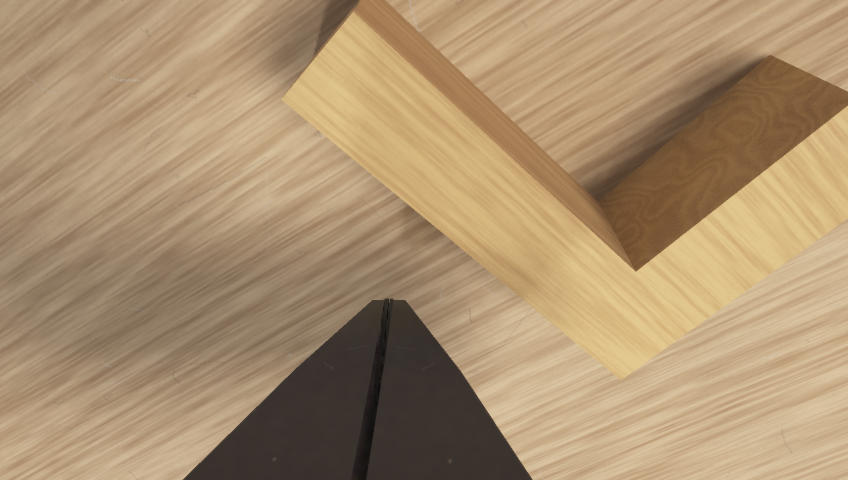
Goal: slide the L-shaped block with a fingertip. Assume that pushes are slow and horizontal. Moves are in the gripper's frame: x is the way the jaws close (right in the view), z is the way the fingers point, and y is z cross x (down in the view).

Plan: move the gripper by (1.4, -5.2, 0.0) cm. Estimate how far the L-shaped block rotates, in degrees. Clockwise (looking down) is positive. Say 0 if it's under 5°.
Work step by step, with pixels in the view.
The push goes from (389, 310) to (453, 97).
In the view, it goes mostly up.
The center of mass is at (579, 188). Projected to the push's height, it's at (573, 176).
The push's line passes left of the center of mass.
Pushing up, left of the center of mass, turns it clockwise.
Answer: 30
